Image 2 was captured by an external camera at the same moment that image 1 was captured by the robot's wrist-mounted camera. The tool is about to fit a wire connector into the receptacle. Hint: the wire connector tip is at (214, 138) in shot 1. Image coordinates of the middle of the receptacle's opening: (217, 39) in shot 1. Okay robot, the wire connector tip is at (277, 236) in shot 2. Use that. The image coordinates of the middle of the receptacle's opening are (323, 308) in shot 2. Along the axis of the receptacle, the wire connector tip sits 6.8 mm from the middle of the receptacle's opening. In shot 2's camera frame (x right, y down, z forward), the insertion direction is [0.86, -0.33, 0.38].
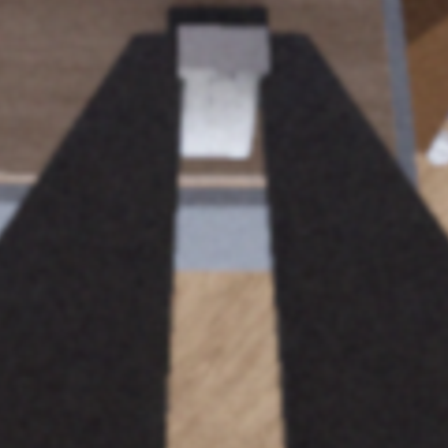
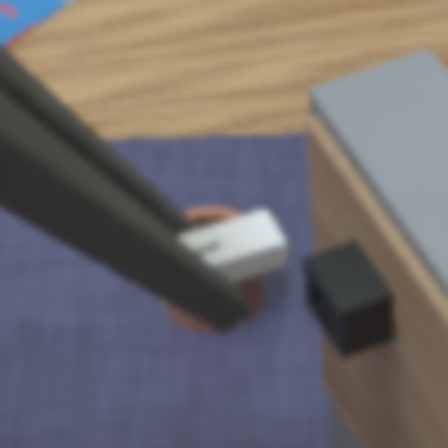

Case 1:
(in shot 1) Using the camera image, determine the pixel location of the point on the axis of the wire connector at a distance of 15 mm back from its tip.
(221, 72)
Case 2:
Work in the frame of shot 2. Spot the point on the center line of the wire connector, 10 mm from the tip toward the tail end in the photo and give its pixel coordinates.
(214, 256)
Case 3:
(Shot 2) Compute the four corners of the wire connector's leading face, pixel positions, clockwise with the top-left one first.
(266, 207), (286, 241), (288, 265), (267, 231)
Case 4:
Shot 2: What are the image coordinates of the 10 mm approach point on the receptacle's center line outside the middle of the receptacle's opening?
(263, 330)
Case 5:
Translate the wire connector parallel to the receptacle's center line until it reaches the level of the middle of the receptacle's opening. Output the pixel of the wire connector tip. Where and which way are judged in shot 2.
(318, 221)
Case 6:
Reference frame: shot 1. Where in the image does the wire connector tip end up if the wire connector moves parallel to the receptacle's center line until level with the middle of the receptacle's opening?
(214, 165)
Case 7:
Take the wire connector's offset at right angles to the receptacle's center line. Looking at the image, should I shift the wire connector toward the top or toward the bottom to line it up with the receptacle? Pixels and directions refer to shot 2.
Shift it toward the bottom of the image.
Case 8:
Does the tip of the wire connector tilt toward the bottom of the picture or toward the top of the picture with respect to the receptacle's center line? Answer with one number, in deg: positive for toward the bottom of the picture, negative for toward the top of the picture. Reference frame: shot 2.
2
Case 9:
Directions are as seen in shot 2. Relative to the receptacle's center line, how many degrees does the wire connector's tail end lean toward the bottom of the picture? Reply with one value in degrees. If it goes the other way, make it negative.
-2
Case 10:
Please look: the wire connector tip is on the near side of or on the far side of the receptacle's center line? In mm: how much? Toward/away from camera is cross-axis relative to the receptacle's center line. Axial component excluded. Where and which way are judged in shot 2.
Near side, 14 mm
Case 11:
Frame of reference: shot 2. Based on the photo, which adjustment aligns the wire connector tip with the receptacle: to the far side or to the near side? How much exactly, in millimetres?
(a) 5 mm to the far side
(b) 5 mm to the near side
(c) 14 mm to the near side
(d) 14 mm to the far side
d
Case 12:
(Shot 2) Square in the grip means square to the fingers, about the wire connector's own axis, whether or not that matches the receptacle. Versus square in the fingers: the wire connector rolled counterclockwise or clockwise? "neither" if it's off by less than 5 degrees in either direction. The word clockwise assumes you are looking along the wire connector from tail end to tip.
neither
